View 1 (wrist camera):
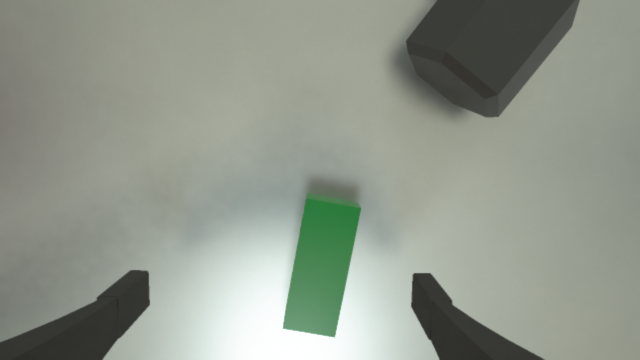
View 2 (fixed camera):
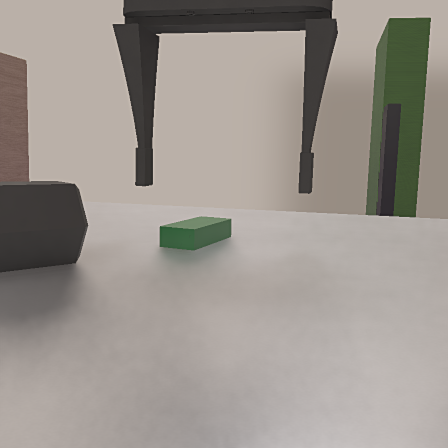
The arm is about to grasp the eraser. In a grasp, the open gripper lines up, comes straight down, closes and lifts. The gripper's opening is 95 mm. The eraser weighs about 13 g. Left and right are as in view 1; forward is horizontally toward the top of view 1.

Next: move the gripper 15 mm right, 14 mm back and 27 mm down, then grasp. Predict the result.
It's held firmly, and lifts cleanly.

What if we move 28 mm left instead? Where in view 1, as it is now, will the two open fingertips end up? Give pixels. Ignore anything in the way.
[71, 288] and [334, 291]

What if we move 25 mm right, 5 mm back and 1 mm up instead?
[217, 301] and [479, 303]
